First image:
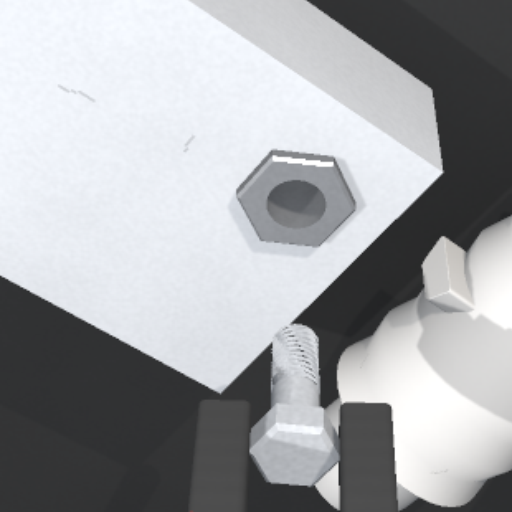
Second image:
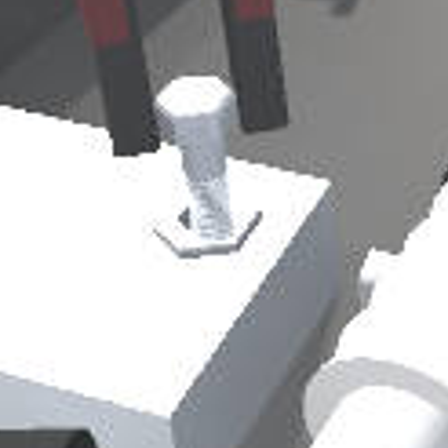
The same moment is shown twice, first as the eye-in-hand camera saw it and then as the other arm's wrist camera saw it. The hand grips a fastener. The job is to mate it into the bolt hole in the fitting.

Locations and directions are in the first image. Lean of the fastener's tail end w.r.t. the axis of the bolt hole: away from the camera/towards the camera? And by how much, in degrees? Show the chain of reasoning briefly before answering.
Leading end at (295, 341)
20 mm back along its center line: (294, 450)
If it were straight, that would be at (293, 456)
The difference has a component of 6.3 px towards the camera
At about 6.0 px/mm, that's 6.3 / 6.0 = 1.0 mm
Its tail end leans asin(1.0 / 20) = 3° that way, so its leading end points away from the camera
Answer: 3° towards
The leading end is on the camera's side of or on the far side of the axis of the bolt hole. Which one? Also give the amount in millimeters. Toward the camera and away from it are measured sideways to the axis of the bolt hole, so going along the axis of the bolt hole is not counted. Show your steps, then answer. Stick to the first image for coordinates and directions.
The first image: leading end at (295, 341), bolt hole at (296, 204)
The second image: leading end at (215, 229), bolt hole at (206, 215)
Let g be the gap along the axis, d the offset away from the first image's camera, and s the offset to the right in the first image
s ≈ 0.3 mm
In the first image it looks 17.4 mm out along the axis: 0.58 g + 0.81 d = 17.4
In the second image it looks -2.0 mm out along the axis: 0.76 g - 0.64 d + 0.03 s = -2.0
Solving: g = 9.6 mm, d = 14.6 mm
Answer: 14.6 mm to the far side
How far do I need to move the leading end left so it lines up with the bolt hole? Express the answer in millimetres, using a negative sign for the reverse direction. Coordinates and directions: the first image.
0.3
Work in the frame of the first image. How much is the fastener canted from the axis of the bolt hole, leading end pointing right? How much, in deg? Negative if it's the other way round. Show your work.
Leading end at (295, 341)
20 mm back along its center line: (294, 450)
If it were straight, that would be at (293, 456)
The difference has a component of 1.5 px right
At about 8.69 px/mm, that's 1.5 / 8.69 = 0.2 mm
Its tail end leans asin(0.2 / 20) = 1° that way, so its leading end points left
Answer: -1
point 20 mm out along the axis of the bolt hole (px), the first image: (293, 307)
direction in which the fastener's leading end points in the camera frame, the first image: [-0.02, -0.58, 0.81]
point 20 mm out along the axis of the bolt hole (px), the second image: (186, 102)
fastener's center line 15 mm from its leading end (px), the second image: (200, 137)
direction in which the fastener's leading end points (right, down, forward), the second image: [0.03, 0.79, 0.61]
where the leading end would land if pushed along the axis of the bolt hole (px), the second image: (224, 282)
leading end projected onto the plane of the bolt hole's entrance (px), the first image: (296, 293)
